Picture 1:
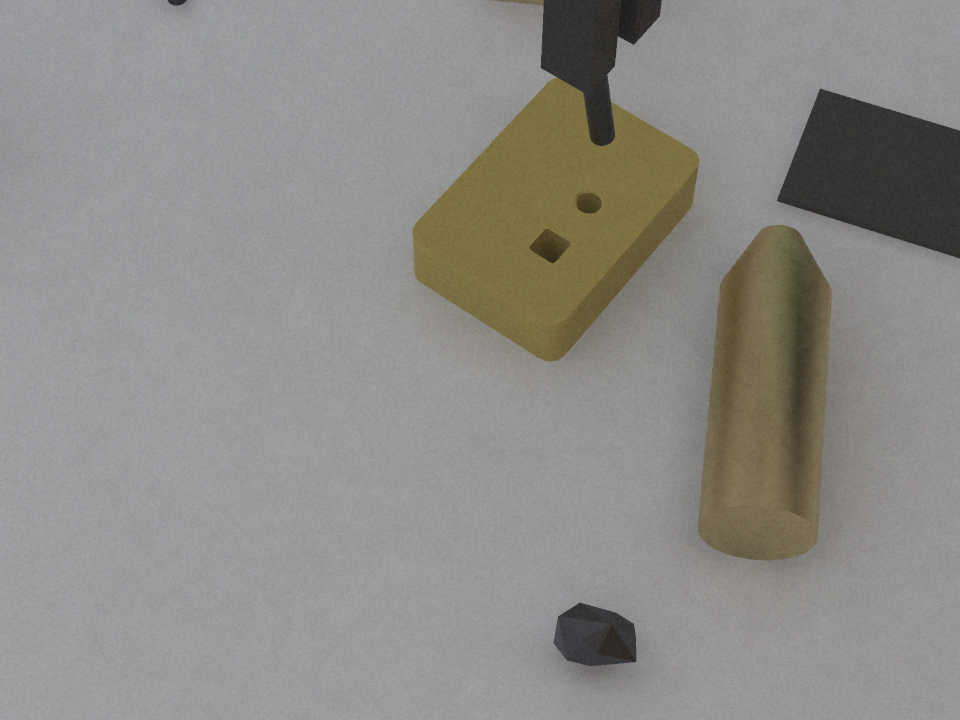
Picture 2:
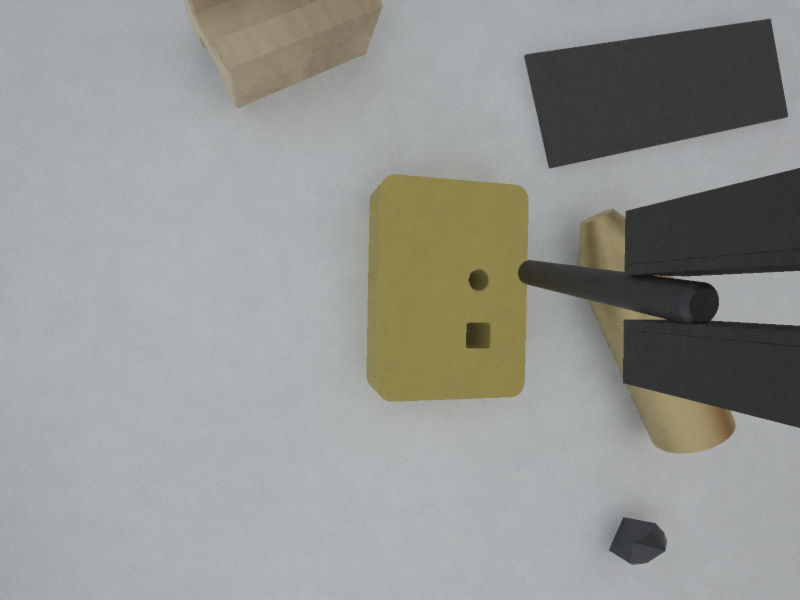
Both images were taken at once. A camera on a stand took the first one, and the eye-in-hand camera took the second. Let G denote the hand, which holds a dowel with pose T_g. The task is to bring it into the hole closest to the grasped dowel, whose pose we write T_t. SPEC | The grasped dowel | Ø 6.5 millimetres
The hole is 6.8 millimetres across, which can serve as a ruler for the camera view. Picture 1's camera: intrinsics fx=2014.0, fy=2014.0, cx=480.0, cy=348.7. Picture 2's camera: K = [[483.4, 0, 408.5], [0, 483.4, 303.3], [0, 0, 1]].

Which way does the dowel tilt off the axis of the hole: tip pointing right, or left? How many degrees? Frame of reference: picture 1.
Right, 7.4 deg
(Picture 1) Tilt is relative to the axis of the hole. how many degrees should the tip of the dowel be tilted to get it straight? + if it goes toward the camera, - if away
+4.2°
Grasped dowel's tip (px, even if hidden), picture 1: [602, 137]
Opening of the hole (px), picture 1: [589, 201]
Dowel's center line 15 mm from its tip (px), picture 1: [598, 103]
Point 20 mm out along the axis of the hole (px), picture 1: [593, 156]
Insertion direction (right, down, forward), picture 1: [-0.01, 0.52, 0.85]
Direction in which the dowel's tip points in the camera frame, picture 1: [0.13, 0.47, 0.88]
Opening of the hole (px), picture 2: [479, 279]
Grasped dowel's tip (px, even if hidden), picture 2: [528, 272]
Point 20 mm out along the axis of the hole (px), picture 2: [507, 277]
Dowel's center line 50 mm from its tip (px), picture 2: [657, 296]
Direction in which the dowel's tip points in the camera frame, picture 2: [-0.18, -0.14, 0.97]
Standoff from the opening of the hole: 29 mm
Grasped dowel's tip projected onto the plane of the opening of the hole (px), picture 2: [484, 276]
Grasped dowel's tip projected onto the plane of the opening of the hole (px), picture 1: [596, 202]
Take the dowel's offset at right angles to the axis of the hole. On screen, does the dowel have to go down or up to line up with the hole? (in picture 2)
Down
